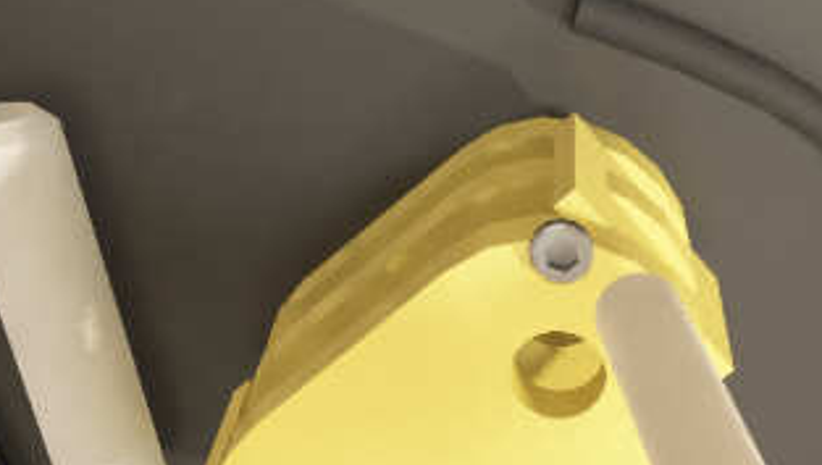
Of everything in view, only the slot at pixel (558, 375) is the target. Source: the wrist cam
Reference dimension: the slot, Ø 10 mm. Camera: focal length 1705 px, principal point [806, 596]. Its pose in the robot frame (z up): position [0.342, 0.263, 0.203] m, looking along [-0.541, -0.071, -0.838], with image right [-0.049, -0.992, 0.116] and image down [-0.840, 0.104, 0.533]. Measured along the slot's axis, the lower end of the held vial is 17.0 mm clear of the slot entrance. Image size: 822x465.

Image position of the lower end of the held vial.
[636, 309]

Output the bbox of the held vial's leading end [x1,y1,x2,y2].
[597, 272, 675, 346]

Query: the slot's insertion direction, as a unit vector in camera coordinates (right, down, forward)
[-0.12, -0.53, 0.84]

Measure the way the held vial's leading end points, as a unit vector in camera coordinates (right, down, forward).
[-0.26, -0.53, 0.81]

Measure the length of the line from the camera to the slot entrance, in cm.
18.0 cm

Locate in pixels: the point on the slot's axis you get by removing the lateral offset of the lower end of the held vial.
[557, 451]

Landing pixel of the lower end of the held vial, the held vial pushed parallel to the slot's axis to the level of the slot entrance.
[631, 242]

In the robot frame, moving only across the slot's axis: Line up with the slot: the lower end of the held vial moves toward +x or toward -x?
-x

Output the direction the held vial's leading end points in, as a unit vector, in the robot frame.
[0.02, 0.14, -0.99]

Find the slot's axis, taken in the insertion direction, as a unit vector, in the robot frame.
[0.00, 0.00, -1.00]

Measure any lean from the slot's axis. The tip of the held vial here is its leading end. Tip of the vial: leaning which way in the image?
Left

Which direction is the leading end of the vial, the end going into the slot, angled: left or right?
left

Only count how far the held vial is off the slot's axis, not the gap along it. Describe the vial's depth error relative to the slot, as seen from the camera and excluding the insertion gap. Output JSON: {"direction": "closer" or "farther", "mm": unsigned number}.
{"direction": "closer", "mm": 14}

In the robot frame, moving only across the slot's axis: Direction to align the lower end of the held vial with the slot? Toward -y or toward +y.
+y

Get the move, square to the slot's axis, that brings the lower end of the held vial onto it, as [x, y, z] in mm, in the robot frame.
[-13.6, 9.0, 0.0]

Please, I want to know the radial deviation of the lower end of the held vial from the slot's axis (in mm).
16
